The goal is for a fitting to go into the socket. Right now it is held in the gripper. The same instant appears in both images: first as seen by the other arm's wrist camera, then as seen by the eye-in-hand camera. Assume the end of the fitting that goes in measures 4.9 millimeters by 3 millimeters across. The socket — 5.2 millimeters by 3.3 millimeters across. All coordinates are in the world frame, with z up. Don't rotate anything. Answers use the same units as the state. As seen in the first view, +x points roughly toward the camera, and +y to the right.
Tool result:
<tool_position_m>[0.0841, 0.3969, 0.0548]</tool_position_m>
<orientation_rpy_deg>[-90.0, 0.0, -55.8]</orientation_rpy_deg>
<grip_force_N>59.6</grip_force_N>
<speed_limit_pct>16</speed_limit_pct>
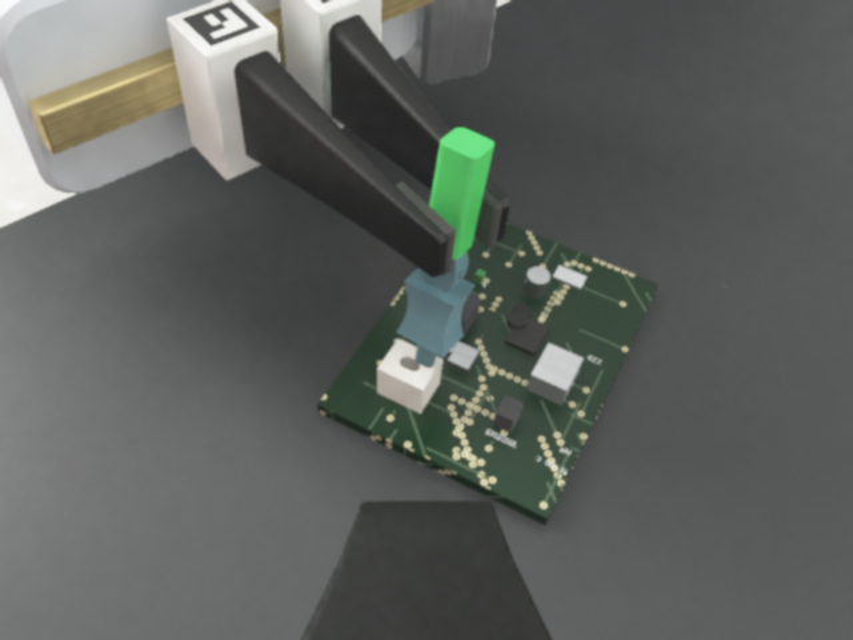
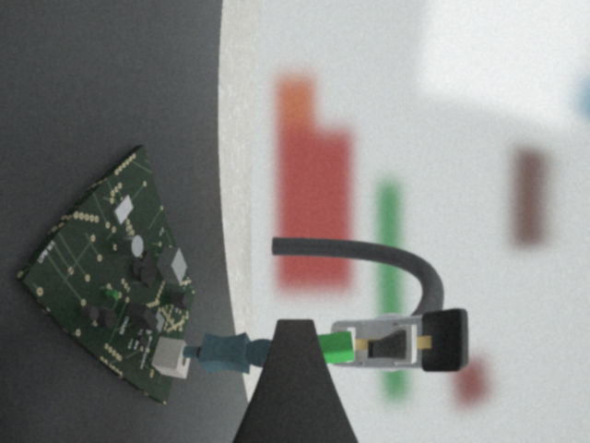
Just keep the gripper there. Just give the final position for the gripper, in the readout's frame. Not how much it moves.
[0.0841, 0.3969, 0.0548]

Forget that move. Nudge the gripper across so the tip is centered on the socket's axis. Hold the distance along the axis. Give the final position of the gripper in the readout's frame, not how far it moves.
[0.0843, 0.3936, 0.0548]
